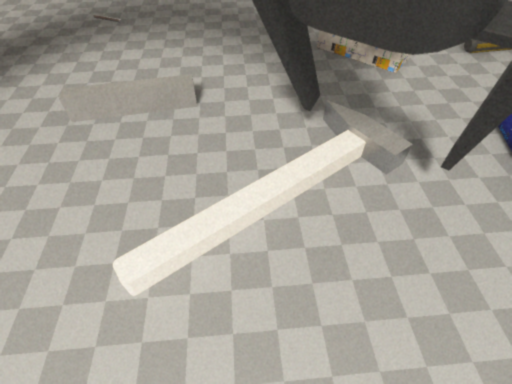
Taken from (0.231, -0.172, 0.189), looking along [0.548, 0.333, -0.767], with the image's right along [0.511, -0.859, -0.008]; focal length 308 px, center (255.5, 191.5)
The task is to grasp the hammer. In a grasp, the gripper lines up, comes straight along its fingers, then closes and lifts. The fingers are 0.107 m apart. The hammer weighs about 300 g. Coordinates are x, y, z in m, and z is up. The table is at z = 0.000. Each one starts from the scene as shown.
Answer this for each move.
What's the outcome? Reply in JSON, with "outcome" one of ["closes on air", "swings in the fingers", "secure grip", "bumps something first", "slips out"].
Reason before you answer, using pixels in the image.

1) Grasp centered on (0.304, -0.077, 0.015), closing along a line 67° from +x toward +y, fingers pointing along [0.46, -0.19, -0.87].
Open fingertips: (157, 183) and (237, 295)
Their height above the table: 0.015 m
Way in: clear.
The fingers overlap it by 0.006 m from their tips.
Width at the pads: 0.019 m
Once gripped, the pads press on it head-on.
Weight: about 300 g
Center of mass: (353, 145)
That's more twist than the pads can resist.
Answer: {"outcome": "swings in the fingers"}

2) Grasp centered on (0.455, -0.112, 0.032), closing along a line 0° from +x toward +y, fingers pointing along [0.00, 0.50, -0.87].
Open fingertips: (304, 146) and (352, 81)
Their height above the table: 0.032 m
Way in: clear.
Between the pads: nothing. They close 0.006 m short of it.
Answer: {"outcome": "closes on air"}

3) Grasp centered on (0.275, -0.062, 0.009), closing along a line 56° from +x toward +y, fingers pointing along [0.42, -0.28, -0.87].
Open fingertips: (130, 201) and (168, 340)
Their height above the table: 0.009 m
Way in: clear.
The fingers overlap it by 0.014 m from their tips.
Width at the pads: 0.023 m
Once gripped, the pads press on it about 5° from head-on.
Weight: about 300 g
Center of mass: (353, 145)
That's more twist than the pads can resist.
Answer: {"outcome": "swings in the fingers"}

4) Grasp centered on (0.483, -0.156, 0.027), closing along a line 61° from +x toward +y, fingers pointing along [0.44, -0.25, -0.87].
Open fingertips: (348, 84) and (440, 149)
Their height above the table: 0.027 m
Way in: clear.
Between the pads: nothing. They close 0.002 m to the side of it.
Answer: {"outcome": "closes on air"}
